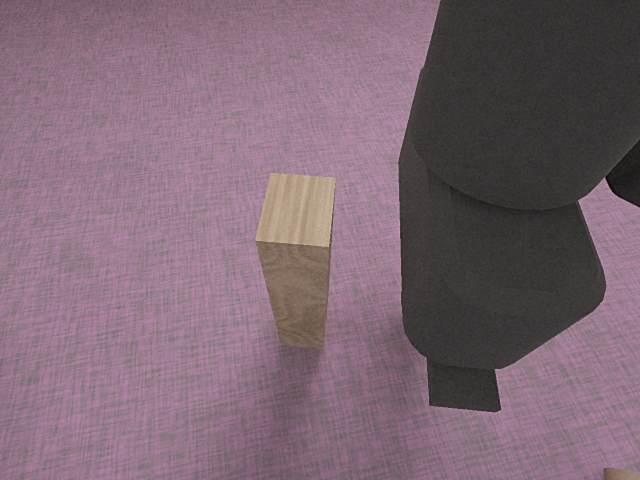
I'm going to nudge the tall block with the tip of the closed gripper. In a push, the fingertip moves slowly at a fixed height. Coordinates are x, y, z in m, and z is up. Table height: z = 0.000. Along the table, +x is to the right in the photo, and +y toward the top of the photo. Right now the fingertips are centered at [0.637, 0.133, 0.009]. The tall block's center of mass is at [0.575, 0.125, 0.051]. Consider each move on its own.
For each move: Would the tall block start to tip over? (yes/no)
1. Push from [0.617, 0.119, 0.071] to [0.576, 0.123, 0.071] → yes
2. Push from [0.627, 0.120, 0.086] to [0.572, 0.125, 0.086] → yes
